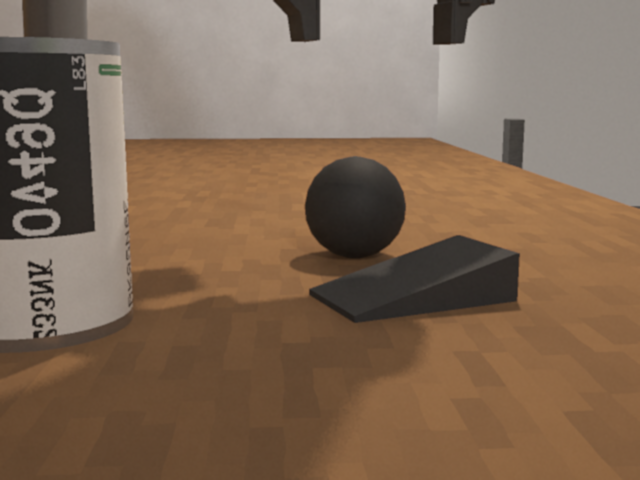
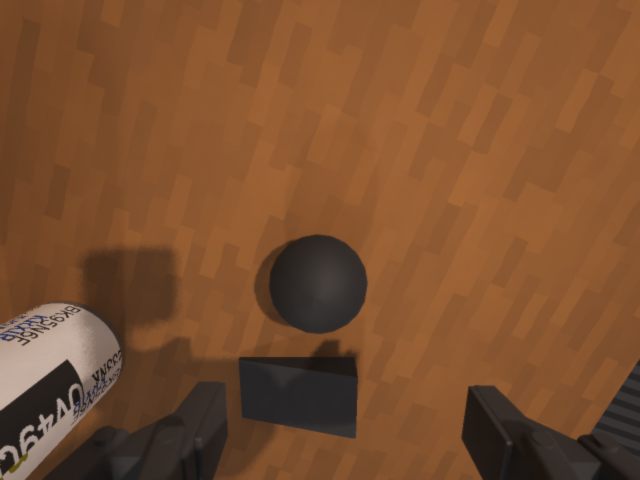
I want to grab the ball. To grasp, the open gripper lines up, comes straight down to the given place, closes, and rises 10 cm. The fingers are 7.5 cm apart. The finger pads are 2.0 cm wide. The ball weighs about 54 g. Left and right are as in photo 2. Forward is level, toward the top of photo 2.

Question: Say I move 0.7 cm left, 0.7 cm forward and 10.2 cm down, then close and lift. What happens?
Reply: It's held firmly, and lifts cleanly.

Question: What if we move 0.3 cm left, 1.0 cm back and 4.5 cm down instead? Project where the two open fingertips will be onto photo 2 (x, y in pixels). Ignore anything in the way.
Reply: [248, 355] and [412, 357]

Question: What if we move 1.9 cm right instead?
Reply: [287, 408] and [523, 411]
